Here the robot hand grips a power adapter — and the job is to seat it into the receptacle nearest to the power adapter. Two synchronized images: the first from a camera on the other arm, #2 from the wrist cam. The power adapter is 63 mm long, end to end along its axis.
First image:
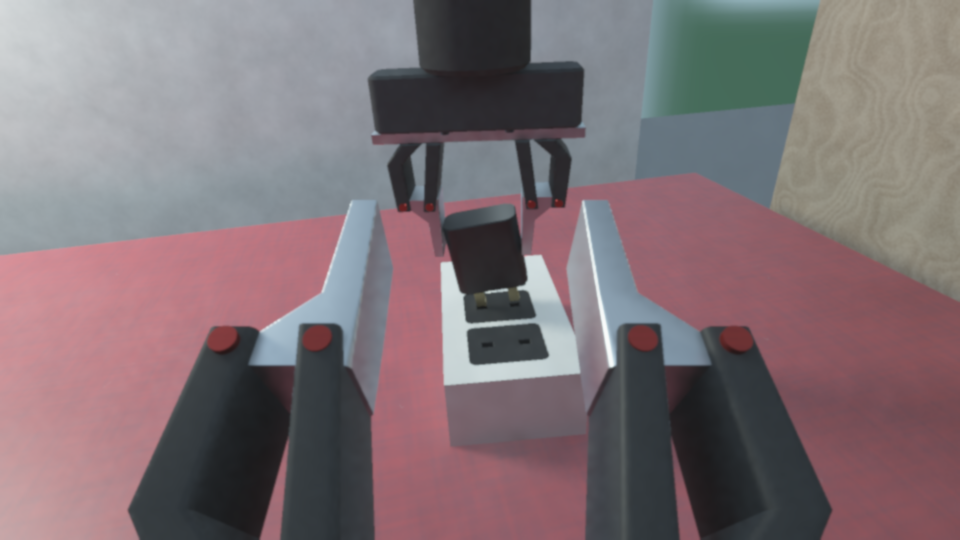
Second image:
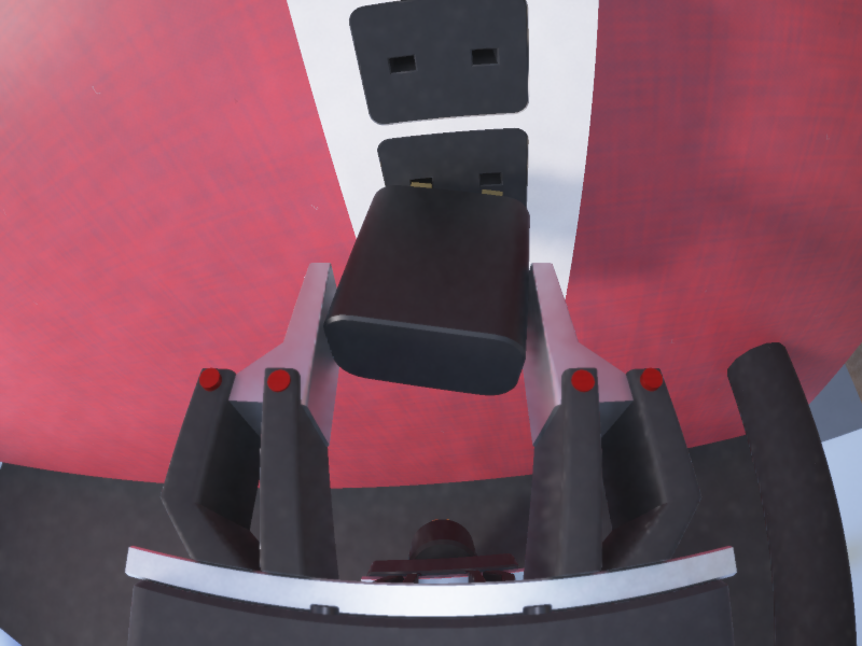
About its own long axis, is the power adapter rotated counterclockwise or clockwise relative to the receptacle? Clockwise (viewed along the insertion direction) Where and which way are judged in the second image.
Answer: Clockwise
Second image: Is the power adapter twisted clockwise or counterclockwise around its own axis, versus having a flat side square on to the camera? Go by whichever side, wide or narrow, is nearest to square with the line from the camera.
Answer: Counterclockwise
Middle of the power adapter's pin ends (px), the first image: [498, 302]
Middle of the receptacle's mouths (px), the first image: [498, 305]
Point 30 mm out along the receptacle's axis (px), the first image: [497, 265]
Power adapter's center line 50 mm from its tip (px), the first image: [483, 234]
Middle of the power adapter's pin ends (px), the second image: [456, 190]
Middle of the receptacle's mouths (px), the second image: [456, 181]
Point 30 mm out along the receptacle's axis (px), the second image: [460, 245]
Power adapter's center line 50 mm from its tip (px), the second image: [431, 316]
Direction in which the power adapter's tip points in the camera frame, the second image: [0.16, -0.80, 0.58]
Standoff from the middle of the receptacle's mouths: 3 mm
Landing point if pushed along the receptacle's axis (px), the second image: [456, 184]
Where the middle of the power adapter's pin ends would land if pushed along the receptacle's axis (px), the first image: [498, 306]
